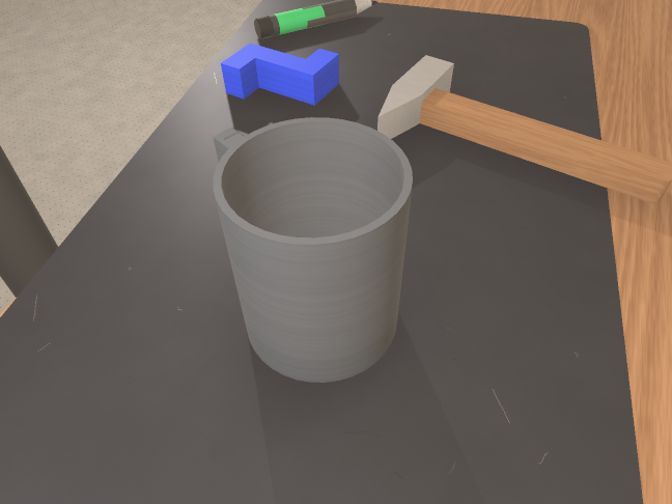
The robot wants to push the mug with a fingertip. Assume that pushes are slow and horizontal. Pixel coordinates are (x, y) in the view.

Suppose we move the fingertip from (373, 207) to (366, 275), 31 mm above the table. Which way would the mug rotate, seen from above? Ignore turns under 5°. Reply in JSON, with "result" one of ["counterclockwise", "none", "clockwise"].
{"result": "clockwise"}
